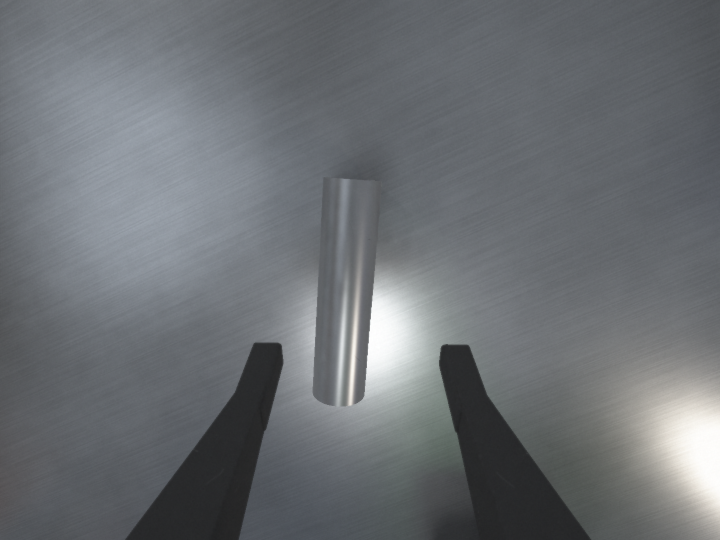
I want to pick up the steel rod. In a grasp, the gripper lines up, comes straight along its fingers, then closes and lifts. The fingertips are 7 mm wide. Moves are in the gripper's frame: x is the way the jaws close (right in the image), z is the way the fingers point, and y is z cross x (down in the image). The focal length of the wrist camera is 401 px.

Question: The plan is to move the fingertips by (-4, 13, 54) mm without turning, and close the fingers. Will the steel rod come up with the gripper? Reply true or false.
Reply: false

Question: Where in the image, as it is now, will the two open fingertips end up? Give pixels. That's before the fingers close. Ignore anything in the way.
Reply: (296, 301) and (408, 302)

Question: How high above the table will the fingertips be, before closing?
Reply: 24 mm

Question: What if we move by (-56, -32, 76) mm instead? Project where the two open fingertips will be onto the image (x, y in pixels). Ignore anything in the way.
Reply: (186, 193) and (299, 194)

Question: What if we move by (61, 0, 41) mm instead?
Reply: (442, 292) and (566, 293)
